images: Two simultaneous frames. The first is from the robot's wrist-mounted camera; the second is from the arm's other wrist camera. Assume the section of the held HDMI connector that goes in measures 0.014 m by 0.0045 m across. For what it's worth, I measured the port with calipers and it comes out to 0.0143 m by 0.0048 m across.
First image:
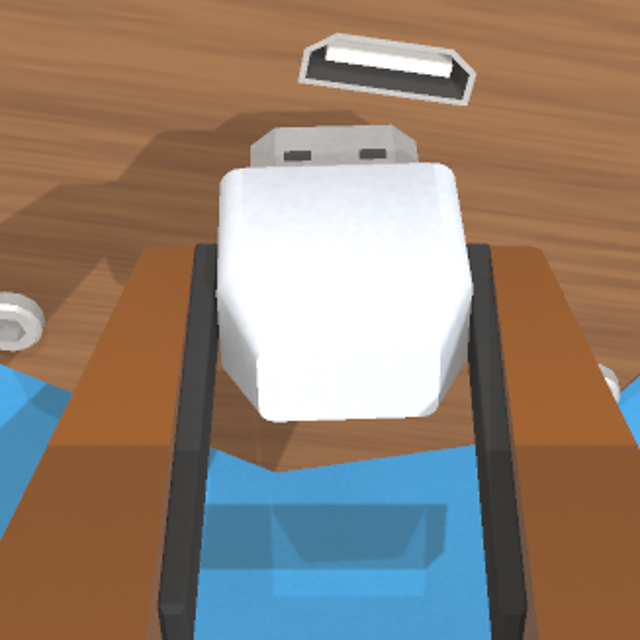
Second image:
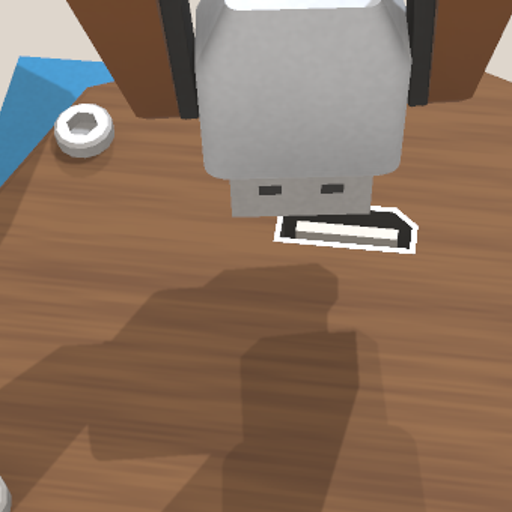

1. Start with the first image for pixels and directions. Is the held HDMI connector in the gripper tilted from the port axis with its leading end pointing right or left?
left
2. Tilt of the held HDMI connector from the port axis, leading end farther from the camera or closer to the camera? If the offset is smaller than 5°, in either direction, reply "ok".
ok
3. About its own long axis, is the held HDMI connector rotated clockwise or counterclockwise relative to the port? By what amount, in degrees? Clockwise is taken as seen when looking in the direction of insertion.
counterclockwise, 10°
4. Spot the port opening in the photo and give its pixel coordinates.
[389, 68]
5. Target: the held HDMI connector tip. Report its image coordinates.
[333, 145]
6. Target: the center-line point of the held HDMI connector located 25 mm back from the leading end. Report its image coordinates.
[346, 352]
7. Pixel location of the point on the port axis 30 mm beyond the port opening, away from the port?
[398, 312]
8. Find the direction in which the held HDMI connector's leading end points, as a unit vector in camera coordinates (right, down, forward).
[-0.04, -0.62, 0.78]
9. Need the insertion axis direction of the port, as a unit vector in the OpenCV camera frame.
[0.00, -0.66, 0.75]
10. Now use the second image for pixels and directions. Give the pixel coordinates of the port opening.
[346, 225]
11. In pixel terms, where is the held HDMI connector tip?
[300, 200]
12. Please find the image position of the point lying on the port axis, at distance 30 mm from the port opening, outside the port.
[346, 23]
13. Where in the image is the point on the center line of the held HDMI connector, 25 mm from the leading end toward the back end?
[302, 8]
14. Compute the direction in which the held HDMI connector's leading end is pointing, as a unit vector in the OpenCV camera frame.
[0.02, 0.54, 0.84]
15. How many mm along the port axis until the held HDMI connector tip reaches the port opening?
8.0 mm
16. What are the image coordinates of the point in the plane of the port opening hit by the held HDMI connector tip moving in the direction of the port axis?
[302, 245]
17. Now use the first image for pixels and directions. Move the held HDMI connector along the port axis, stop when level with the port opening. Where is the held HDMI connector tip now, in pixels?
[333, 88]
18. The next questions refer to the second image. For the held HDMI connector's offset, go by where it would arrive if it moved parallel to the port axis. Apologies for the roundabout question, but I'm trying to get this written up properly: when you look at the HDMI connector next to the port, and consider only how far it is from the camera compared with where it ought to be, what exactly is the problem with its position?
It's too close to the camera
